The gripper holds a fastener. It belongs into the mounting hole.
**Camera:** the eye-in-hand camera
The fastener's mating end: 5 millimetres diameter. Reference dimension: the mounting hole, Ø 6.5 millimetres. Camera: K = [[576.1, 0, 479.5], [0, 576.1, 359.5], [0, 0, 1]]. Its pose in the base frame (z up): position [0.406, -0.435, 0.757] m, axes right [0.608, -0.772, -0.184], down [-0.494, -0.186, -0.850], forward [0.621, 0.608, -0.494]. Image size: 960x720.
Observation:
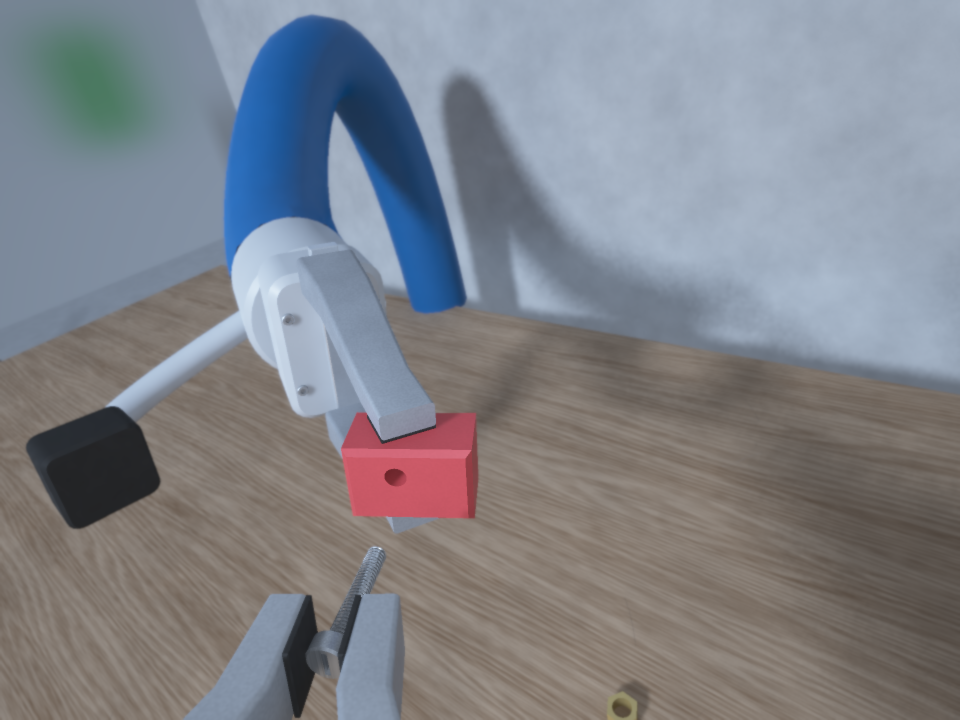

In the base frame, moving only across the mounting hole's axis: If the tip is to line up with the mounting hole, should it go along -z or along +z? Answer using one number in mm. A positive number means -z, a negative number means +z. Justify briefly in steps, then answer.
Move right ≈ -0.9 mm, along [0.50, -0.74, -0.45]
Move farther from the camera ≈ -1.5 mm, along [-0.29, 0.35, -0.89]
z: -0.9 × -0.45 + -1.5 × -0.89 = 1.7 mm
Final answer: -1.7

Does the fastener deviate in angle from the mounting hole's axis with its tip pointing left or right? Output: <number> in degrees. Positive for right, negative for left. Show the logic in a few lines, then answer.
Tip at [377, 553]
30 mm back along its center line: [327, 662]
If it were straight, that would be at [345, 667]
The difference has a component of 19.4 px left
At about 4.94 px/mm, that's 19.4 / 4.94 = 3.9 mm
Its rear end leans asin(3.9 / 30) = 7° that way, so its tip points right
Final answer: 7

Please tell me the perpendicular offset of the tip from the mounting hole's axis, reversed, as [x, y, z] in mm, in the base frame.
[0.0, 0.2, 1.8]

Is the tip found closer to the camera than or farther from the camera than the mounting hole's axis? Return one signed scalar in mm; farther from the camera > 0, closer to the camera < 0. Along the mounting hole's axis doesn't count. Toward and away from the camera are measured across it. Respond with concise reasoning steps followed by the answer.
Tip at [377, 553], mounting hole at [395, 477]
Gap along the axis ≈ 26.7 mm
Pushed straight in, it lands at [397, 482]
Its miss has a component of 4.0 px farther from the camera
Scale that way ≈ 2.65 px/mm
Offset = 4.0 / 2.65 = 1.5 mm
Final answer: 1.5

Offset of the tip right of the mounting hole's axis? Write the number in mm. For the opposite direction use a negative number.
0.9

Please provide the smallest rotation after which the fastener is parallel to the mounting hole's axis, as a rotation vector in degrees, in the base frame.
[2, -2, 7]
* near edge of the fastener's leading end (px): [379, 546]
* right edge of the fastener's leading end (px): [386, 556]
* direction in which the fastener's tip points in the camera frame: [0.19, -0.44, 0.88]
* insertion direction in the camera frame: [0.06, -0.48, 0.88]
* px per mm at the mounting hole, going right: 3.5
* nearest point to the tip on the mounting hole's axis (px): [375, 548]
